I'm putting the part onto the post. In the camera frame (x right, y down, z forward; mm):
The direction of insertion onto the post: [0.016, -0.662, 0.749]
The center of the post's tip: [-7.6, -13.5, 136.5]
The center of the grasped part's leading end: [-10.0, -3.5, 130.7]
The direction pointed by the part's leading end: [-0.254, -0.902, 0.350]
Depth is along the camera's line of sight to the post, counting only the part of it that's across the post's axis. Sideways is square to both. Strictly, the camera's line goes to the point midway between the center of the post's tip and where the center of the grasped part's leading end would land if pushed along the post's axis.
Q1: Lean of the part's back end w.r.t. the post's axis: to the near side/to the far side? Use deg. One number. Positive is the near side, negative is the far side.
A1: -25
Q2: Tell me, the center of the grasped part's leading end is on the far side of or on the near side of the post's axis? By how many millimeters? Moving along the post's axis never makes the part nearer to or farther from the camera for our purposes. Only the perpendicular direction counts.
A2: far side, 4 mm
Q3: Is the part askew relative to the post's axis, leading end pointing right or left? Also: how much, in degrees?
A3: left, 19°
